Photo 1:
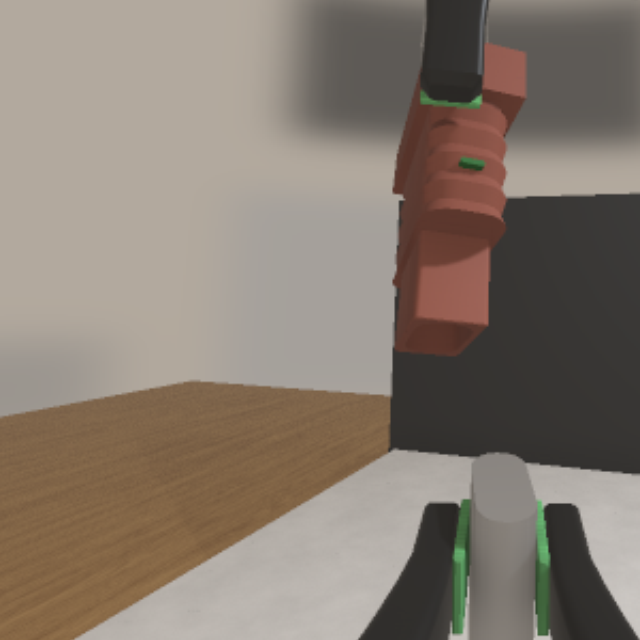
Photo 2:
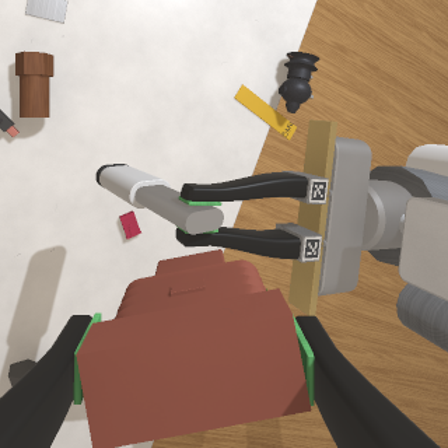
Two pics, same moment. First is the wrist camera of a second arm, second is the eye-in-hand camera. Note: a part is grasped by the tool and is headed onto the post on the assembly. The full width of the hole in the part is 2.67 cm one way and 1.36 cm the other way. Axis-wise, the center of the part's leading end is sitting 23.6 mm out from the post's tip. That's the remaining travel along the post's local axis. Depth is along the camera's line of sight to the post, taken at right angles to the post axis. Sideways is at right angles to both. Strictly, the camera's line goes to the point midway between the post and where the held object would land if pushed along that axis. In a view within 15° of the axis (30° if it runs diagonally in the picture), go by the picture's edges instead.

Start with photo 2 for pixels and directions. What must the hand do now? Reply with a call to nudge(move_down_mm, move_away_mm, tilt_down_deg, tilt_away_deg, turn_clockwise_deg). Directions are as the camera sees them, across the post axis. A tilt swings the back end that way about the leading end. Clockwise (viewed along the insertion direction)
nudge(-24.0, 10.6, -15, 29, 11)
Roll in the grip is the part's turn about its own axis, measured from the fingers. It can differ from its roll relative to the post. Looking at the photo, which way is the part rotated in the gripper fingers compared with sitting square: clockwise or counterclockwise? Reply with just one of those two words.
counterclockwise
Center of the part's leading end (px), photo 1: (437, 339)
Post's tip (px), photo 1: (502, 483)
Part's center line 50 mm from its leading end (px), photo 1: (449, 165)
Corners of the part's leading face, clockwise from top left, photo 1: (413, 317), (489, 325), (457, 356), (393, 351)
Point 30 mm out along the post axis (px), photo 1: (505, 340)
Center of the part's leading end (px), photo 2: (193, 273)
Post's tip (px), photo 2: (205, 221)
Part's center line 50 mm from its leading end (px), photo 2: (193, 338)
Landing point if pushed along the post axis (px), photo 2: (168, 254)
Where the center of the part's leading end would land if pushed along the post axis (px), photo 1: (436, 434)
